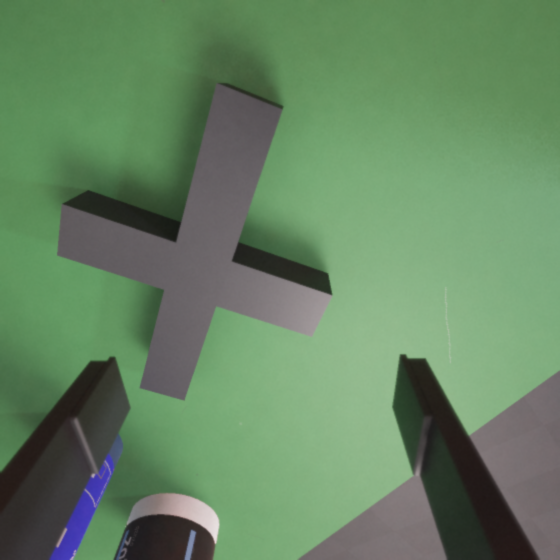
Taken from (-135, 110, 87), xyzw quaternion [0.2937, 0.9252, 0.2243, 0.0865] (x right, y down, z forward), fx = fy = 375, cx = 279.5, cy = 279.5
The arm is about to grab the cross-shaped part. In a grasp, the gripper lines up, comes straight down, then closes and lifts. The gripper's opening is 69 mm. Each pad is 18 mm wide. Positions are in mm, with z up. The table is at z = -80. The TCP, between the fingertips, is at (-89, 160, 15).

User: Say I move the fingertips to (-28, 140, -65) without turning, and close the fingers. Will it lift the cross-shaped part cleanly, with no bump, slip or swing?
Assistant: No
